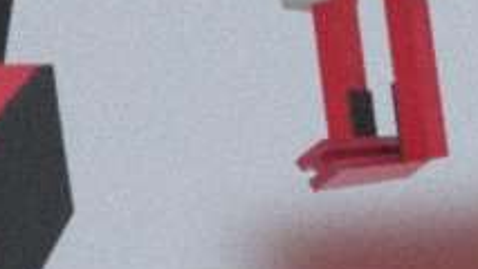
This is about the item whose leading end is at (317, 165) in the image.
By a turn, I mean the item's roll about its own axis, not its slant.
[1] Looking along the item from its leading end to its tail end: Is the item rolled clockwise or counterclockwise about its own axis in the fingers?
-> counterclockwise

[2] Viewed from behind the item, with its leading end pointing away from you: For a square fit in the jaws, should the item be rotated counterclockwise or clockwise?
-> counterclockwise
